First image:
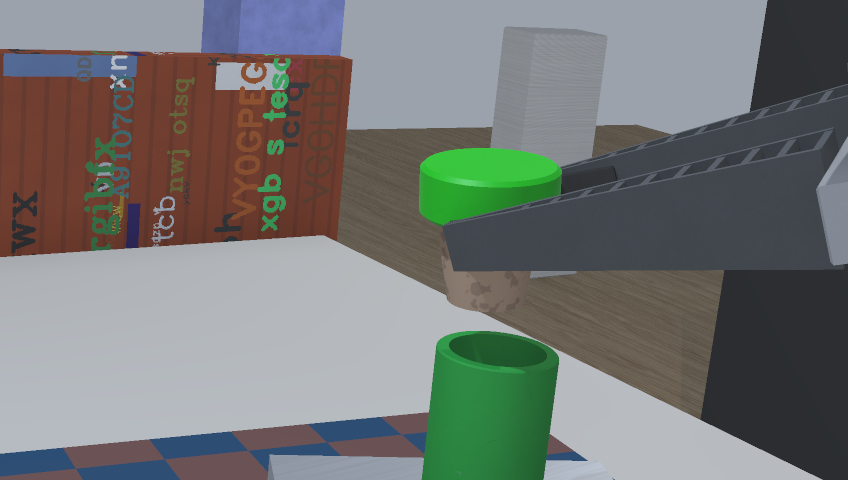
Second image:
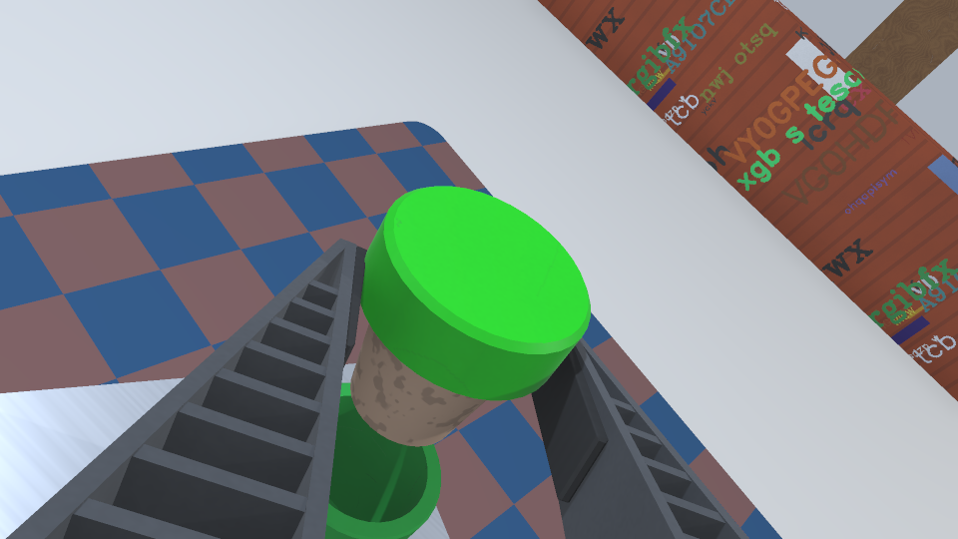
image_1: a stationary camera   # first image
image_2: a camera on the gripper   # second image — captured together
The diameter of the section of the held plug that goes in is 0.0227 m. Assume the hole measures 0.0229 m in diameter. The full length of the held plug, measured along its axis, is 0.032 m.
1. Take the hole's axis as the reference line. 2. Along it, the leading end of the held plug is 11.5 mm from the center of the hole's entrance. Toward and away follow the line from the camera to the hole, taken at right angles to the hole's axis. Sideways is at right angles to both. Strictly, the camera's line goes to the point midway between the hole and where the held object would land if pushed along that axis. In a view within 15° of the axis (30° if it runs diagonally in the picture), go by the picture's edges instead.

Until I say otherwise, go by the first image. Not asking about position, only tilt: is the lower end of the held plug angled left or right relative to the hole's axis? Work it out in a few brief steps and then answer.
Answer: Lower end at [485, 298]
30 mm back along its center line: [490, 172]
If it were straight, that would be at [500, 171]
The difference has a component of 9.5 px left
At about 4.46 px/mm, that's 9.5 / 4.46 = 2.1 mm
Its top leans asin(2.1 / 30) = 4° that way, so its lower end points right
Answer: right
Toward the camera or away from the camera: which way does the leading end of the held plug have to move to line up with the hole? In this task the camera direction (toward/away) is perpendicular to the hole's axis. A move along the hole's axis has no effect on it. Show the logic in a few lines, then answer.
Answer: The first image: lower end at [485, 298], hole at [497, 350]
The second image: lower end at [404, 397], hole at [366, 455]
Let g be the gap along the axis, d the offset away from the first image's camera, and s the offset to the right in the first image
s ≈ -4.2 mm
In the first image it looks 11.4 mm out along the axis: 0.95 g + 0.31 d = 11.4
In the second image it looks -1.6 mm across the axis (right is positive): 0.74 d + 0.67 s = -1.6
Solving: g = 11.5 mm, d = 1.6 mm
Answer: toward
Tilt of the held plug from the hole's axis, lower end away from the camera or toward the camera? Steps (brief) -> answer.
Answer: If it were straight, the held plug would be seen about 74° from end-on
It's seen about 70° from end-on
Its top leans 74 - 70 = 4° toward the camera, so its lower end points away from the camera
Answer: away
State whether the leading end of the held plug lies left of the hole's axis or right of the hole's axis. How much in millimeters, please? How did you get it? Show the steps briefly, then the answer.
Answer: Lower end at [485, 298], hole at [497, 350]
Gap along the axis ≈ 11.5 mm
Pushed straight in, it lands at [480, 345]
Its miss has a component of 18.1 px left
Scale that way ≈ 4.32 px/mm
Offset = 18.1 / 4.32 = 4.2 mm
Answer: left, 4.2 mm
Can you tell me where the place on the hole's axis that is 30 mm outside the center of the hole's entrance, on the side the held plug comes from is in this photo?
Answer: [513, 224]
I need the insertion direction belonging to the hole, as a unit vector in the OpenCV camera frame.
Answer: [-0.10, 0.96, 0.24]
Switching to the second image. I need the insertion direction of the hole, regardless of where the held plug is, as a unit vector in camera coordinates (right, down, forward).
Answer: [-0.52, 0.62, 0.59]
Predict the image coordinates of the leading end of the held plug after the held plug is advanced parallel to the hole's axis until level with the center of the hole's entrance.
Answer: [372, 434]
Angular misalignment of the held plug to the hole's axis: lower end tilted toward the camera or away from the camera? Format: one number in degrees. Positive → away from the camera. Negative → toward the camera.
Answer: 0
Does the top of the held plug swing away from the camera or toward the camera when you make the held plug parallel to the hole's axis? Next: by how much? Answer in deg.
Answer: 0°
